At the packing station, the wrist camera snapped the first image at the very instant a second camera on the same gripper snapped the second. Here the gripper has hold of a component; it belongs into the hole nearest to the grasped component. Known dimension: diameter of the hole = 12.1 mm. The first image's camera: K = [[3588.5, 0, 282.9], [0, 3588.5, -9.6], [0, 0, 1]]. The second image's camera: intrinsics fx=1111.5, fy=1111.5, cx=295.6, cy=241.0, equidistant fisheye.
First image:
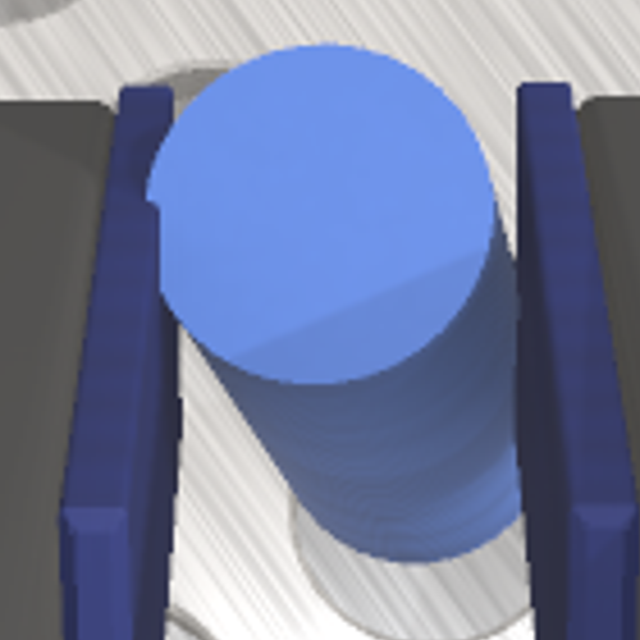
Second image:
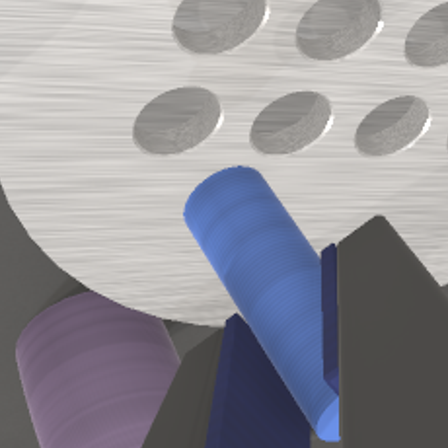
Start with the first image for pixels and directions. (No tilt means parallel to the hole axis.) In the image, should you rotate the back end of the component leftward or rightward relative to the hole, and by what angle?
Rightward, 6°

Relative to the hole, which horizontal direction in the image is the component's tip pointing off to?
Right

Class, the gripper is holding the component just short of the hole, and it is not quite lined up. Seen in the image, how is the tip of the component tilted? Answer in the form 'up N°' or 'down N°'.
down 2°

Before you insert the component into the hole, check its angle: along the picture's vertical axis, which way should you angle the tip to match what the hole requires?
Up

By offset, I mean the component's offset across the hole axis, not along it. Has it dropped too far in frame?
No

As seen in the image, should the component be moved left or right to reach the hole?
Right

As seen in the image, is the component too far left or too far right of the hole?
Too far left

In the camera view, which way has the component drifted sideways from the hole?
To the left
